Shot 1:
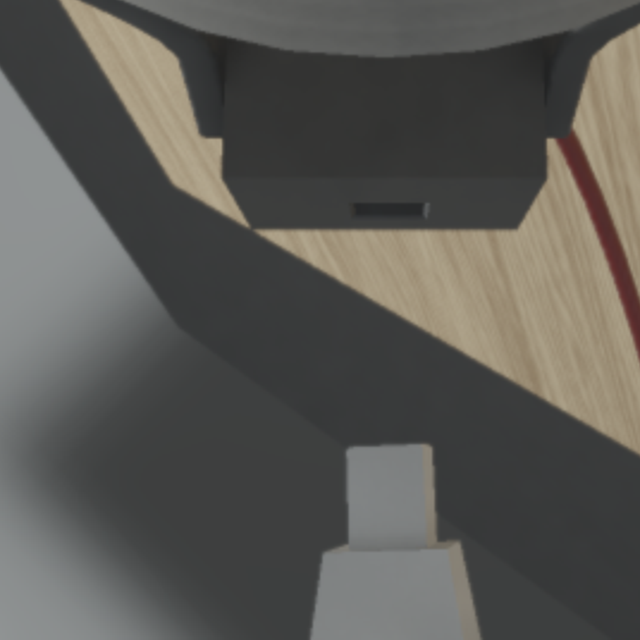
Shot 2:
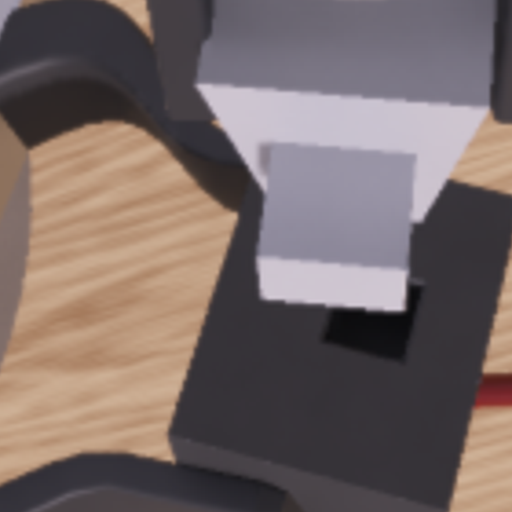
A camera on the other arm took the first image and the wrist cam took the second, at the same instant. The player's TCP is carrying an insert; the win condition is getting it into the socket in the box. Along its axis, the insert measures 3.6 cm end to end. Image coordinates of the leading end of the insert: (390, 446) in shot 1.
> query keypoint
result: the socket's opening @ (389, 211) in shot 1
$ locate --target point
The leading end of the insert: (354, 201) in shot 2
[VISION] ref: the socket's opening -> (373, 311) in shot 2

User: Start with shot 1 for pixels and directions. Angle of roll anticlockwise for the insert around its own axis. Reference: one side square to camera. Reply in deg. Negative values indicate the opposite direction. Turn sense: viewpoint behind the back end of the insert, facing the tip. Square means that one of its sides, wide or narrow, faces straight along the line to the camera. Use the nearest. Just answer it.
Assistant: 9
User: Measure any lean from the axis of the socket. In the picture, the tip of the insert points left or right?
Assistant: left
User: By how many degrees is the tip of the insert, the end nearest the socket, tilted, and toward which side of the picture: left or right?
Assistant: 2° to the left
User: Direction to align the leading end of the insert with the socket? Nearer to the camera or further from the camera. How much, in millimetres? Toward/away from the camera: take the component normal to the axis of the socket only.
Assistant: Further, 2.1 mm
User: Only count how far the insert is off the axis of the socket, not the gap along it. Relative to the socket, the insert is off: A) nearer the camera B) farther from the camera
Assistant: A
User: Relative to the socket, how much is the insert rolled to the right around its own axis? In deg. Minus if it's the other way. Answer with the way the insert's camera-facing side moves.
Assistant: -10
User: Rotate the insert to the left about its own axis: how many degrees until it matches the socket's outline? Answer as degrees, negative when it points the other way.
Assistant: -10
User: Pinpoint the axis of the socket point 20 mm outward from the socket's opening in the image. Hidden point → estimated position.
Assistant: (389, 391)
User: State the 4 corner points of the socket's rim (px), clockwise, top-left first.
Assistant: (353, 203), (425, 203), (423, 218), (354, 218)
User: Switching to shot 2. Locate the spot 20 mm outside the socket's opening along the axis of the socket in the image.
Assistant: (376, 233)
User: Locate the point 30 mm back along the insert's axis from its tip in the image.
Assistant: (356, 17)
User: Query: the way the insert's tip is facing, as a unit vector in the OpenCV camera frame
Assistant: [0.01, 0.54, 0.84]
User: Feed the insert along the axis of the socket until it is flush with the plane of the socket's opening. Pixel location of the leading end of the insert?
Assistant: (354, 305)
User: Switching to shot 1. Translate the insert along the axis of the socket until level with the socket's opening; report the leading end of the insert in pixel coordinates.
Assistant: (389, 207)
